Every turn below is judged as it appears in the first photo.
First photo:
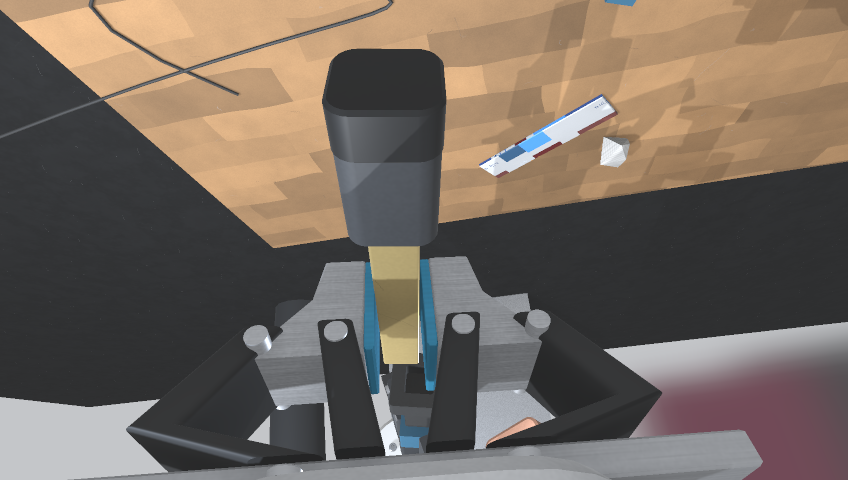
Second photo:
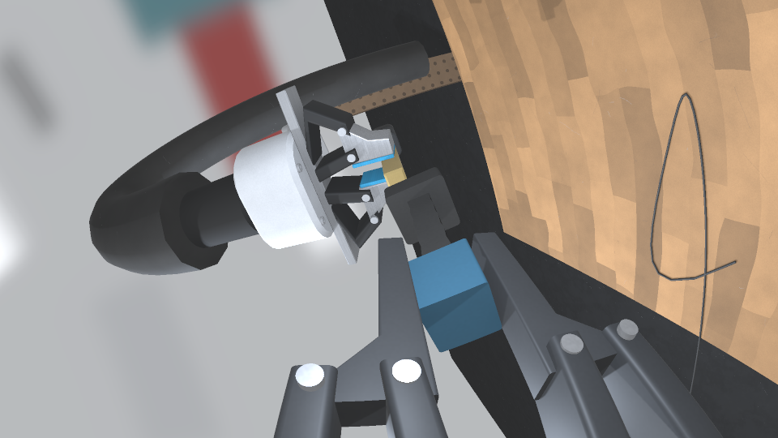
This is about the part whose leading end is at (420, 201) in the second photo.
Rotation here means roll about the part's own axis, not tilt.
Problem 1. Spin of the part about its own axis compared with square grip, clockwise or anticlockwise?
Clockwise
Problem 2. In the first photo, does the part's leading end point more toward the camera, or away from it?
Toward
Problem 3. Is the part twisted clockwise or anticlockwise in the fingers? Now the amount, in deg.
Clockwise, 24°
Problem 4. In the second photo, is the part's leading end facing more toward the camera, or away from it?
Away
